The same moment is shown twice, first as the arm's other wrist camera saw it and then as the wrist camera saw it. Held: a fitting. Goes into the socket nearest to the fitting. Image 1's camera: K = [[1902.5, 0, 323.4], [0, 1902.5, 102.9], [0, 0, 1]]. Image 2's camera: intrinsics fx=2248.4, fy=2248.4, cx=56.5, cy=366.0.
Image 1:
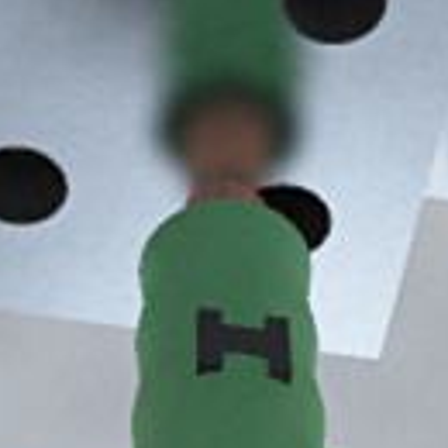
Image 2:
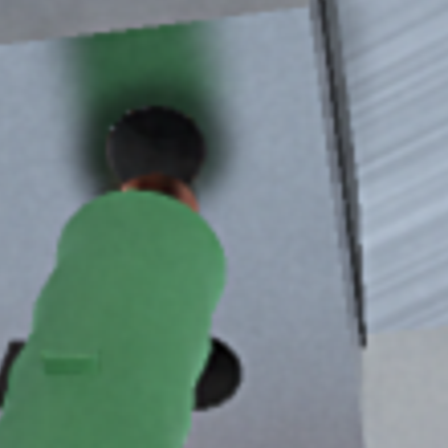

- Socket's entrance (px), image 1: (283, 222)
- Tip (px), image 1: (224, 212)
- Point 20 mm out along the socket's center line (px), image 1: (285, 383)
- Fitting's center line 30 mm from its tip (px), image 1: (228, 436)
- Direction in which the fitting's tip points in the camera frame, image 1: [-0.06, -0.48, 0.87]
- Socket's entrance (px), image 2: (156, 150)
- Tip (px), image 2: (158, 208)
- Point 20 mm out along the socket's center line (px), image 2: (143, 278)
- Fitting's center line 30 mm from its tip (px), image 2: (95, 414)
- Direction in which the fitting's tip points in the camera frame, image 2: [0.19, -0.56, 0.80]
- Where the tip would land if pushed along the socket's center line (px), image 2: (158, 204)
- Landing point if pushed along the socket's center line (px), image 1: (224, 208)
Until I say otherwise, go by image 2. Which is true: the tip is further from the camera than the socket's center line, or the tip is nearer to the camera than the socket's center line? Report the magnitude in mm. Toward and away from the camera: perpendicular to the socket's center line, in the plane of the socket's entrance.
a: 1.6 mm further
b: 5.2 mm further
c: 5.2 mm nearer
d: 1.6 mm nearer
b
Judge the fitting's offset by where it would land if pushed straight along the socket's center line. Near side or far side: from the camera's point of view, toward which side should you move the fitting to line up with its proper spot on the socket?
Near side
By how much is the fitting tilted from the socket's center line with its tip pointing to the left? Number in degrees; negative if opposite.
-6
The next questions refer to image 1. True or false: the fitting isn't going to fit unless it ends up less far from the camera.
False
